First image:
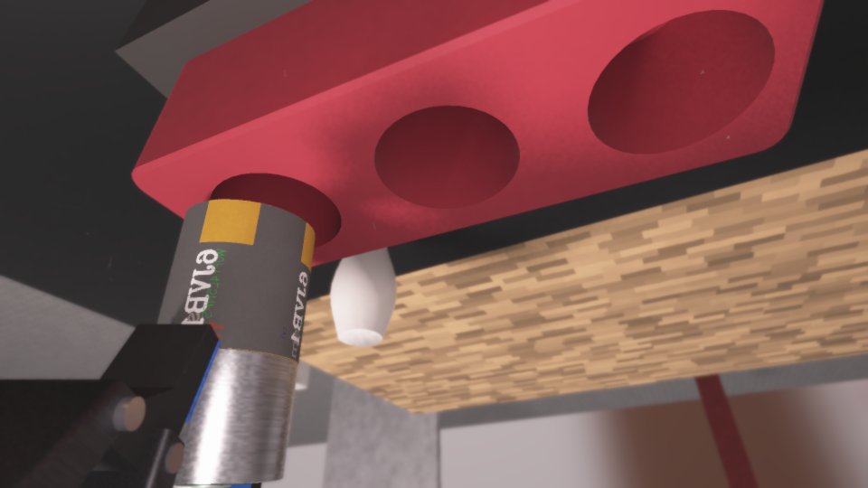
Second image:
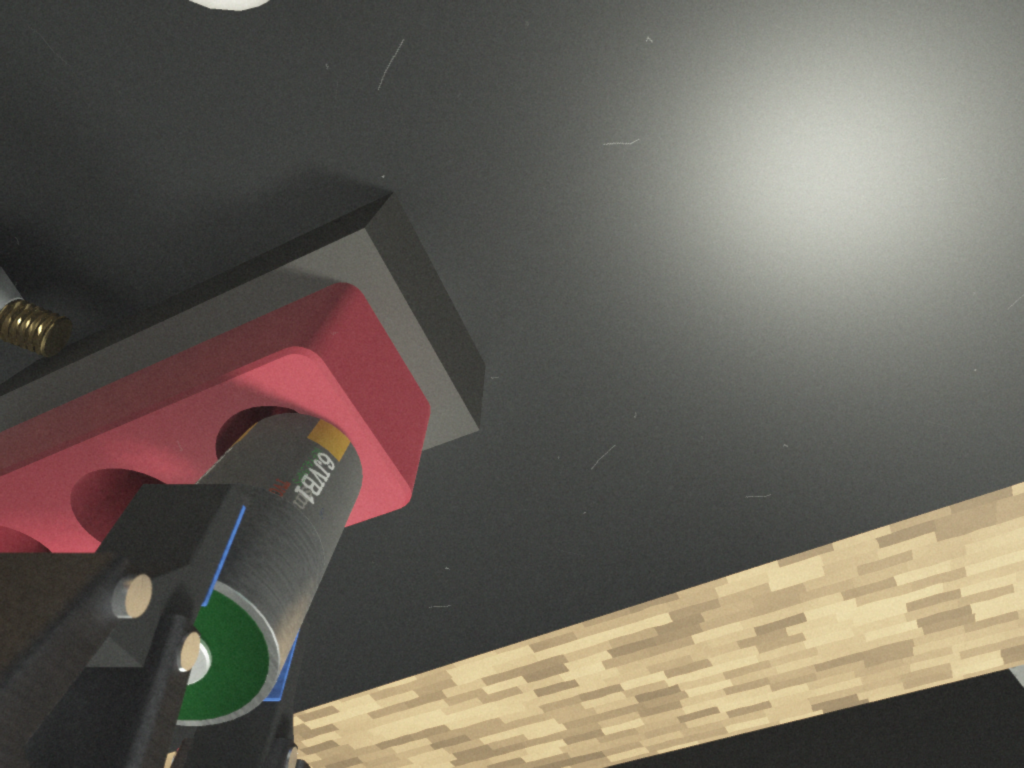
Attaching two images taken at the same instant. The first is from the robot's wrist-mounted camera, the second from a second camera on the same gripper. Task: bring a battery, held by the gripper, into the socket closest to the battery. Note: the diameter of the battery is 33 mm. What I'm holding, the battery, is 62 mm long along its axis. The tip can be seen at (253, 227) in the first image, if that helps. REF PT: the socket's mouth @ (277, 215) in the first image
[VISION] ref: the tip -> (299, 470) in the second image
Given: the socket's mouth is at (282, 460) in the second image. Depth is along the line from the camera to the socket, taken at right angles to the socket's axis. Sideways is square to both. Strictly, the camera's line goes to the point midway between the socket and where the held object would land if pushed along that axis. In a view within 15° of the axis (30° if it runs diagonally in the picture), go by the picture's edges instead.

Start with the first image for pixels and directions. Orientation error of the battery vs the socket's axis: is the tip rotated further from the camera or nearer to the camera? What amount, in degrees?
nearer, 10°

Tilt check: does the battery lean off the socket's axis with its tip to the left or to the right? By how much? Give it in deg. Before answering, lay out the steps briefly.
Tip at (253, 227)
50 mm back along its center line: (214, 425)
If it were straight, that would be at (202, 419)
The difference has a component of 13.4 px to the right
At about 4.94 px/mm, that's 13.4 / 4.94 = 2.7 mm
Its rear end leans asin(2.7 / 50) = 3° that way, so its tip points to the left
Final answer: left, 3°

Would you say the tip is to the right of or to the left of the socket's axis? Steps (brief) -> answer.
Tip at (253, 227), socket at (277, 215)
Gap along the axis ≈ 4.1 mm
Pushed straight in, it lands at (256, 215)
Its miss has a component of 20.9 px to the left
Scale that way ≈ 3.86 px/mm
Offset = 20.9 / 3.86 = 5.4 mm
Final answer: left
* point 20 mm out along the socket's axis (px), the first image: (263, 279)
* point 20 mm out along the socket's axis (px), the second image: (253, 512)
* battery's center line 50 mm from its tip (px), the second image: (208, 605)
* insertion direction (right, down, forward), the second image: [0.01, -0.51, 0.86]
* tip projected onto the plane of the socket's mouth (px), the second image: (304, 460)
